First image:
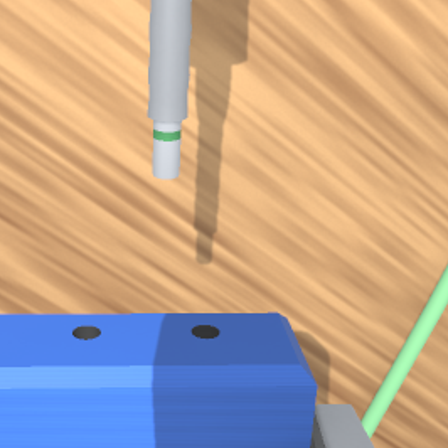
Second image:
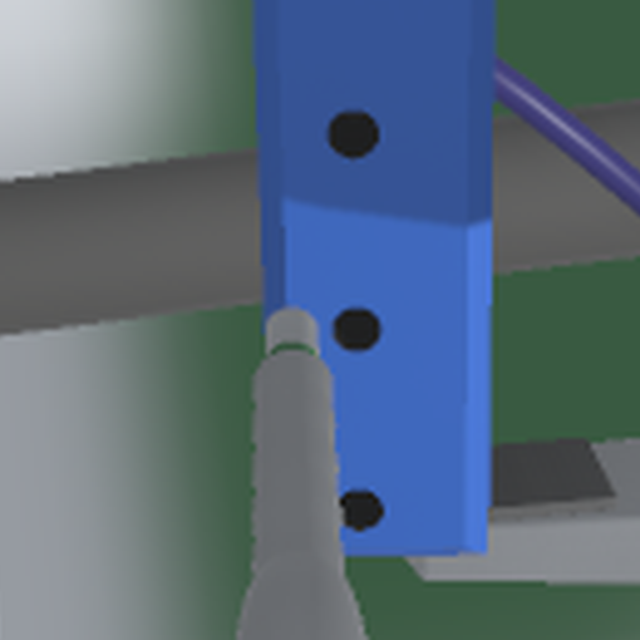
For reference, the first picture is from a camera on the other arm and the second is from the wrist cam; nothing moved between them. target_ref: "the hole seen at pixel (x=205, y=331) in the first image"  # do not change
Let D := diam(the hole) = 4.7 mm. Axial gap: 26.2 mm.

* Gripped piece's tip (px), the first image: x=165, y=174
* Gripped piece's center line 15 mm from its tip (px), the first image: x=168, y=82
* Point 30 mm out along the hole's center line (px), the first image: x=214, y=160
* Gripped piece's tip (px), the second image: x=291, y=330
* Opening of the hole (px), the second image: x=353, y=134
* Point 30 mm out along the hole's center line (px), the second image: x=347, y=272
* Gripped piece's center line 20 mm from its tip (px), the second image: x=295, y=449
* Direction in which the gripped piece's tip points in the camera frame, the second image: [-0.04, -0.43, 0.90]
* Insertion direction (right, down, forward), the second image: [0.02, -0.43, 0.90]
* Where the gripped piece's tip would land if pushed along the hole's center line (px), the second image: x=302, y=205
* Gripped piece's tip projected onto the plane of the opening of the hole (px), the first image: x=162, y=318
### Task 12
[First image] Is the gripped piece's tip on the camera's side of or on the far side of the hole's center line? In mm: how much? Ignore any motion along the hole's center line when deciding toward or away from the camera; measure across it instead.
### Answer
4.1 mm to the far side
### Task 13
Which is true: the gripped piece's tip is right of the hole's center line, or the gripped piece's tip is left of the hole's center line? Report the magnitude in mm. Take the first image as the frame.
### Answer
7.5 mm left
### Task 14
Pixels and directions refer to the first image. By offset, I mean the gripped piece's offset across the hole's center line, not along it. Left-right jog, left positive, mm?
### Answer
-7.5 mm
